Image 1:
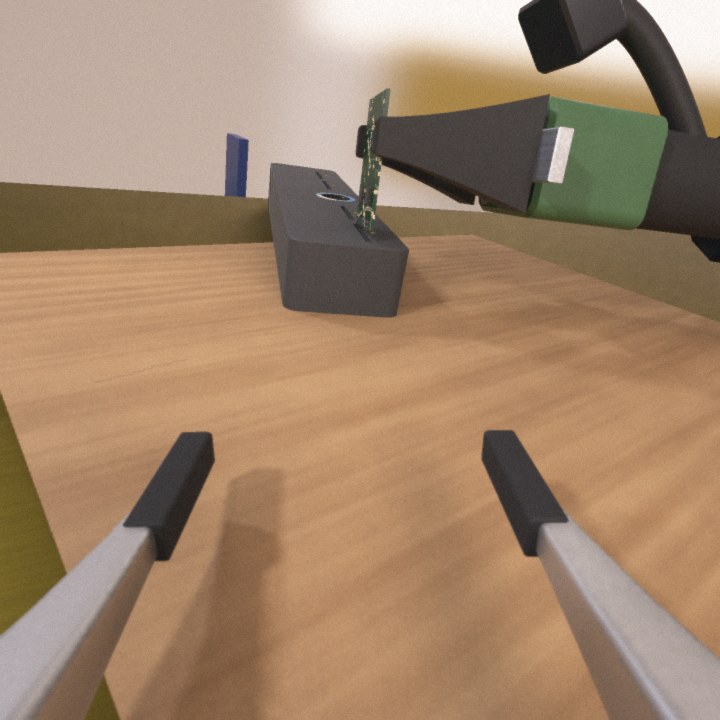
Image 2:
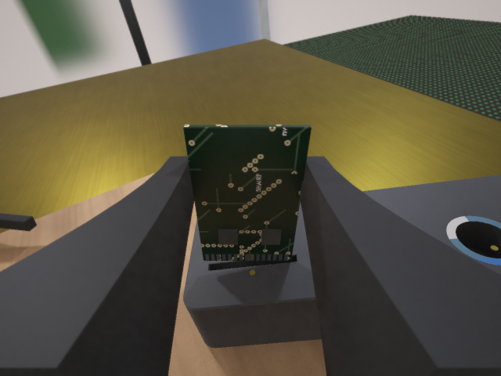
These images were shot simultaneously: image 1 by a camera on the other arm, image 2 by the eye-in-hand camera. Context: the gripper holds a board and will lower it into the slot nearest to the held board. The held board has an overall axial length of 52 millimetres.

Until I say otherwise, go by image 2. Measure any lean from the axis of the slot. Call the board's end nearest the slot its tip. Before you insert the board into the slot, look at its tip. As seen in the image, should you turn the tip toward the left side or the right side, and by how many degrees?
The right side, 8 degrees

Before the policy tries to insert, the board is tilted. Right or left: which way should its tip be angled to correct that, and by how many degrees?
Right, 8 degrees

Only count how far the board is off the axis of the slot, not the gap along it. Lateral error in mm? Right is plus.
-2 mm

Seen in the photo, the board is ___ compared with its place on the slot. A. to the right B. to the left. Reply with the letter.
B
